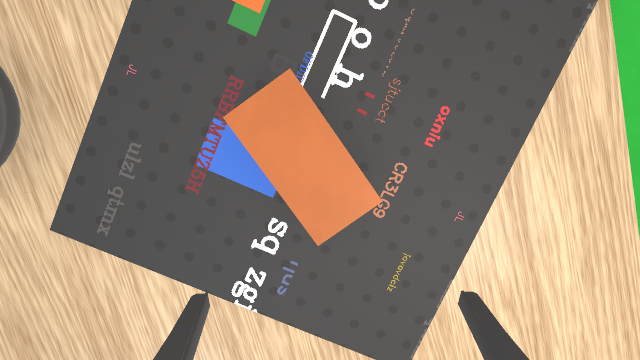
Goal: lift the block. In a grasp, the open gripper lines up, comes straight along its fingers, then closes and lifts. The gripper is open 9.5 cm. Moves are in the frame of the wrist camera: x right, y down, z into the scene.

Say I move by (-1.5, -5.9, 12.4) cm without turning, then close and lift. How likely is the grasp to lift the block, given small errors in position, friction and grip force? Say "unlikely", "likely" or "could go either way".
could go either way
